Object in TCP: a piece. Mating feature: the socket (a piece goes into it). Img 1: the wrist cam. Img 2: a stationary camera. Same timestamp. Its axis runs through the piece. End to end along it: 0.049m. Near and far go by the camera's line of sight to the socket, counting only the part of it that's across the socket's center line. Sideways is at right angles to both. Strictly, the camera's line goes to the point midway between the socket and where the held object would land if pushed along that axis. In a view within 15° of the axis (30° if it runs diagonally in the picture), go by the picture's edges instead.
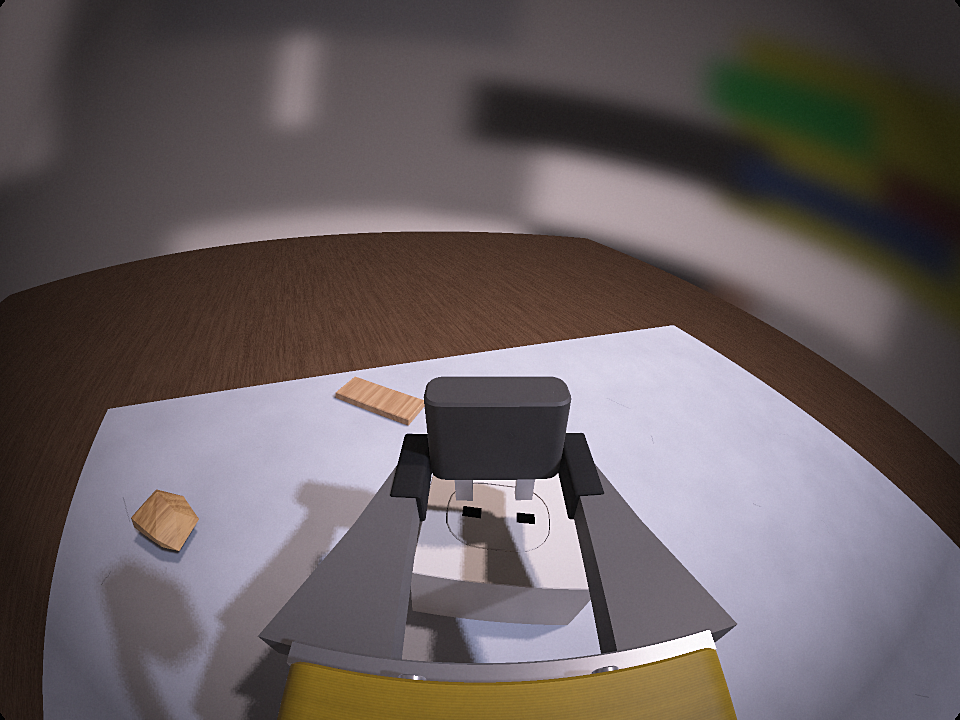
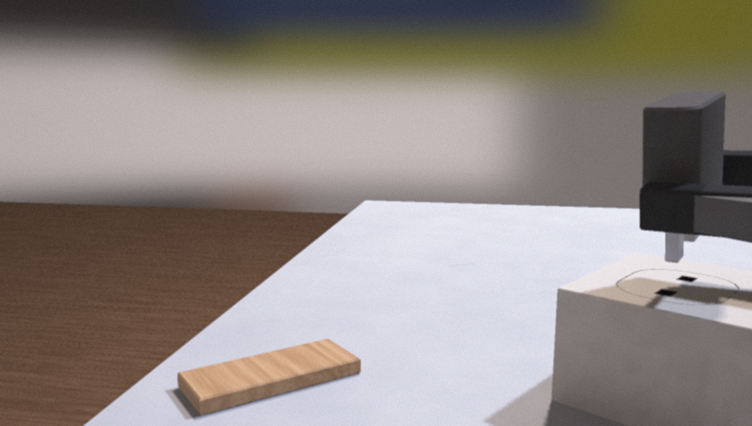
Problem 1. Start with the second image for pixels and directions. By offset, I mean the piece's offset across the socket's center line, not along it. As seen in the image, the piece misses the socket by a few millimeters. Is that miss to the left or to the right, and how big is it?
To the right, 0.7 mm

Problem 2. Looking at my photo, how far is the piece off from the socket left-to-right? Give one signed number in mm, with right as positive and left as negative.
+0.7 mm

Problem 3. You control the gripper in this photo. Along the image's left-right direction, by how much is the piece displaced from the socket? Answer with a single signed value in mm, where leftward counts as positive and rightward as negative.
-0.7 mm

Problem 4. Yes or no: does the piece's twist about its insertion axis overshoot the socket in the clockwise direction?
No

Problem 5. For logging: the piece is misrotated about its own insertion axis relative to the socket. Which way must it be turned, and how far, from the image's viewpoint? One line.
clockwise 4 degrees

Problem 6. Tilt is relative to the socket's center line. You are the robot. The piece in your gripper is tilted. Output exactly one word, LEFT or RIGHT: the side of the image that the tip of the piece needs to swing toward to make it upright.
LEFT

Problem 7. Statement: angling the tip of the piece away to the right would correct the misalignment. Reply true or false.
false

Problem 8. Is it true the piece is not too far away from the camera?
Yes

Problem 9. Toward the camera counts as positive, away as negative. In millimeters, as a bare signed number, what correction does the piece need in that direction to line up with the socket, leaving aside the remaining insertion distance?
-4.3

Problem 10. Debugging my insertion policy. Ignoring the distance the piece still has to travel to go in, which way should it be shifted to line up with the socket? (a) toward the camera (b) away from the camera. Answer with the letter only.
b

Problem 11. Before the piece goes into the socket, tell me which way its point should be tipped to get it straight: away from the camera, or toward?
Toward

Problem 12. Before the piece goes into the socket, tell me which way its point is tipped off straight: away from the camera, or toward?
Away
